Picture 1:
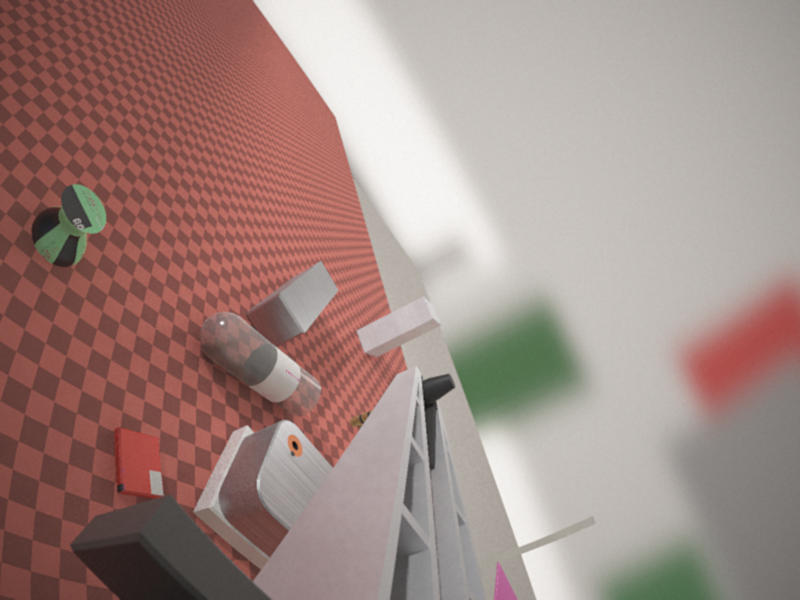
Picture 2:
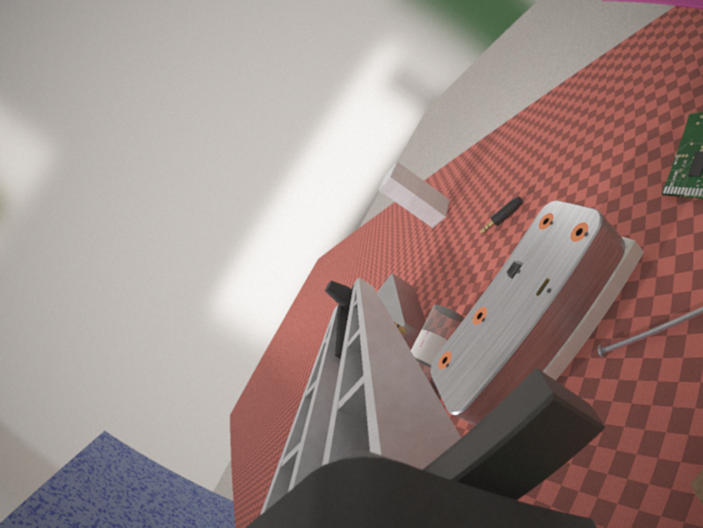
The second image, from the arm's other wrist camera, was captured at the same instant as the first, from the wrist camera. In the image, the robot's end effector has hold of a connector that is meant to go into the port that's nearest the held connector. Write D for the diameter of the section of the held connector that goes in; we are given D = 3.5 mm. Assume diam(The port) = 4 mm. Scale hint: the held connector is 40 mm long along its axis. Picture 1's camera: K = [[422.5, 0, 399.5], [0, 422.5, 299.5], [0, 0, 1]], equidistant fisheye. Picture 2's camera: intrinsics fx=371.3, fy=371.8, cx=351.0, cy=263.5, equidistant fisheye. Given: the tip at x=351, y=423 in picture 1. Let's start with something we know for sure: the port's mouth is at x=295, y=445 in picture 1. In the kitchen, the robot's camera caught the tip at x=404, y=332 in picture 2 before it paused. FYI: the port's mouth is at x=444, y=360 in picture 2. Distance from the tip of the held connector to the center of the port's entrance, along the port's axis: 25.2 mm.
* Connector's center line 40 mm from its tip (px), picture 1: x=451, y=381
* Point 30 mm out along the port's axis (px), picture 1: x=360, y=418
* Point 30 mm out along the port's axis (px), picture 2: x=394, y=330
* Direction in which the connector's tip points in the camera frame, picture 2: [0.82, 0.53, 0.21]
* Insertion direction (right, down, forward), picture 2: [0.83, 0.53, 0.19]
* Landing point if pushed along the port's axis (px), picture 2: x=445, y=356
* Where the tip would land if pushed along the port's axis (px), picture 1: x=297, y=445
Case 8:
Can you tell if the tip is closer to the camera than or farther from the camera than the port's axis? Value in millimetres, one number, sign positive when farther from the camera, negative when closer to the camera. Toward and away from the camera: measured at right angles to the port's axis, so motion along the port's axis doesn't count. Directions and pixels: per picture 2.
+1.0
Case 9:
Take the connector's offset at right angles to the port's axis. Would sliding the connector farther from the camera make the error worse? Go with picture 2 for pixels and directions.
Yes
